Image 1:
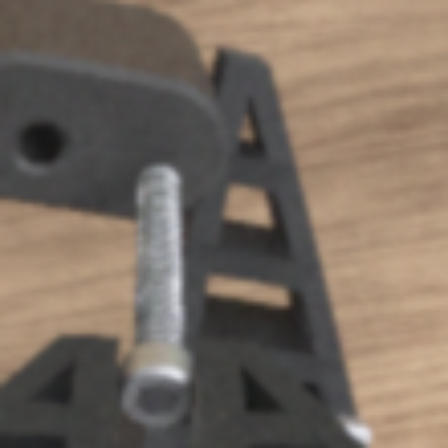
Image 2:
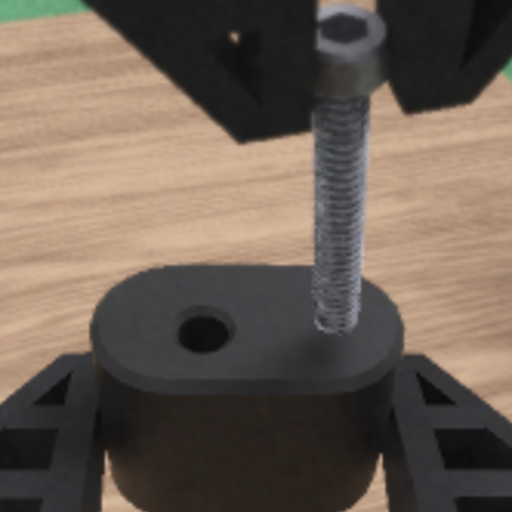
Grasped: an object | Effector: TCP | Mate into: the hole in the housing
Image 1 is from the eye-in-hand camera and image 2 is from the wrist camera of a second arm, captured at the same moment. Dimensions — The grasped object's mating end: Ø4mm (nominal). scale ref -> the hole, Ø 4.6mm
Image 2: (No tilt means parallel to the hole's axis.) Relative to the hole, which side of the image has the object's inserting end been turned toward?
Right

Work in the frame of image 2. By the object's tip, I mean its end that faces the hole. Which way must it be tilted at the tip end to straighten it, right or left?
left

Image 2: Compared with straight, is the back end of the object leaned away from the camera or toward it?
Toward the camera

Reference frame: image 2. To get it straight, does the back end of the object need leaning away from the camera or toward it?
Away from the camera

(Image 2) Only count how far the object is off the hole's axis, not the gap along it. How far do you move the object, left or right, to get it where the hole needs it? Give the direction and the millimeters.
12 mm left
